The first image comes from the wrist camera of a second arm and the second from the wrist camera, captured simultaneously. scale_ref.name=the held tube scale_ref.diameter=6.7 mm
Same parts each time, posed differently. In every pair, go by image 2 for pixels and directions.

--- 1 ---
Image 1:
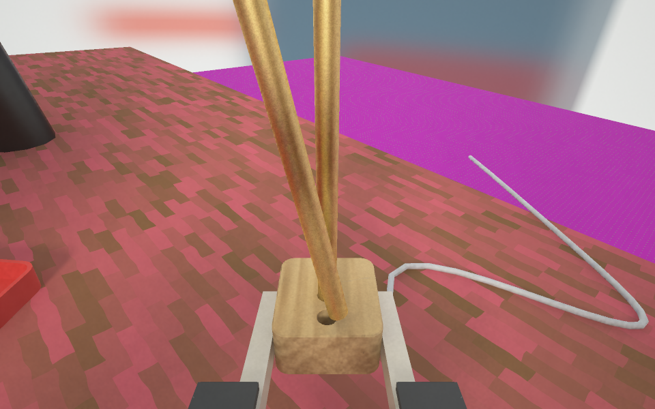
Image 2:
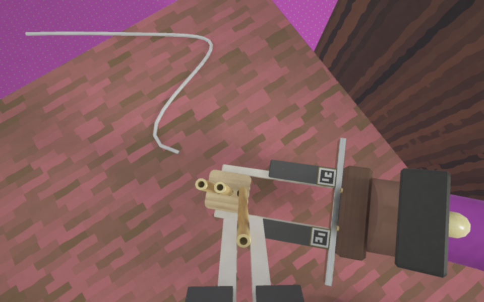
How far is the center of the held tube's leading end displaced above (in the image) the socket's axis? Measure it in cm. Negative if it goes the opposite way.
0.3
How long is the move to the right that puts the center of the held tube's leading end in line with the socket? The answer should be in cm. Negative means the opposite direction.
-0.2

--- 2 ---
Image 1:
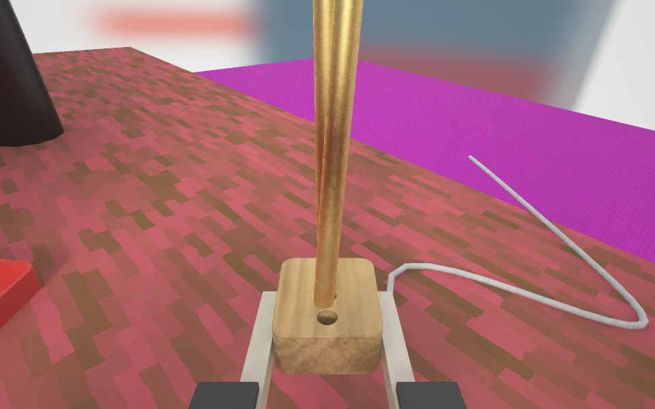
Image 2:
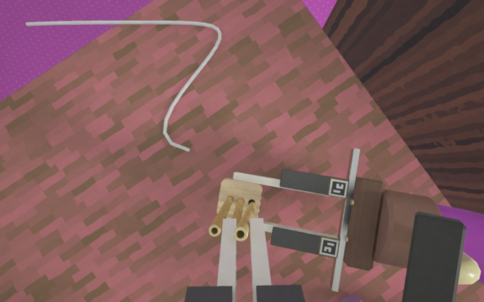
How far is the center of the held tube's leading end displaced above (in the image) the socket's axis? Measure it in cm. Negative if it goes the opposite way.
-0.1
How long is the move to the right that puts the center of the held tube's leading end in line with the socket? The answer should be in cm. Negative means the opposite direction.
-0.1

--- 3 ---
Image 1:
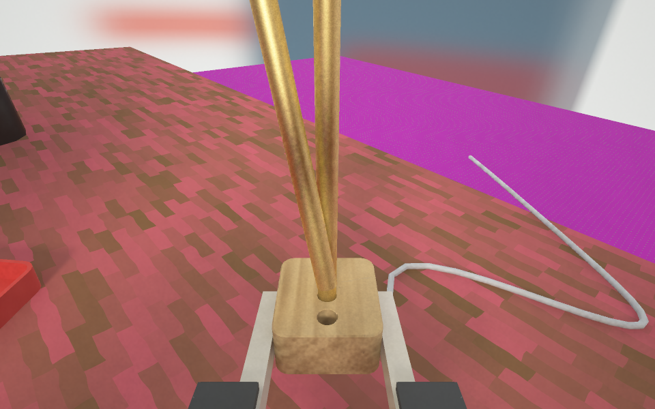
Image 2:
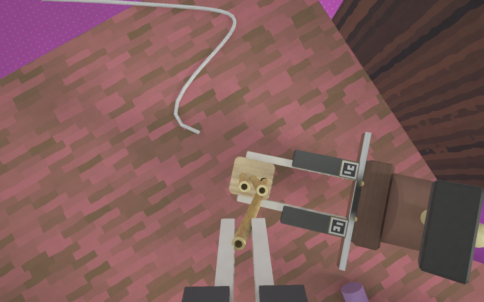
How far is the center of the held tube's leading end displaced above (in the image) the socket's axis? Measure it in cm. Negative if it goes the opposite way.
0.0
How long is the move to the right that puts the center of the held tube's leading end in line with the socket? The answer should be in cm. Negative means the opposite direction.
0.0

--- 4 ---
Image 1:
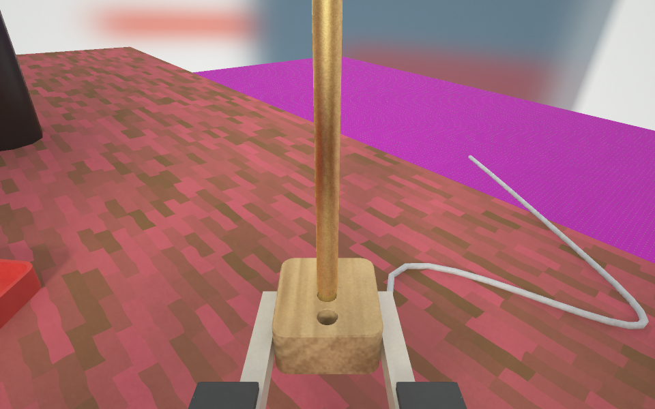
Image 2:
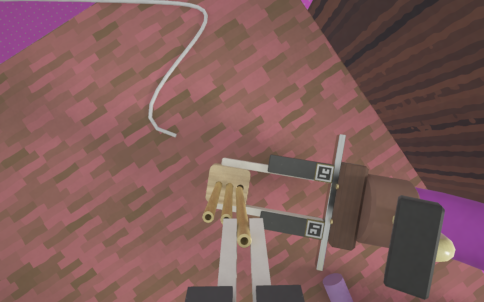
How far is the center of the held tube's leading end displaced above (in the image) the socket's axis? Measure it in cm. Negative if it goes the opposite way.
0.0
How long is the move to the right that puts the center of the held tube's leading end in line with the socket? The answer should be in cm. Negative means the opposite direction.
0.1
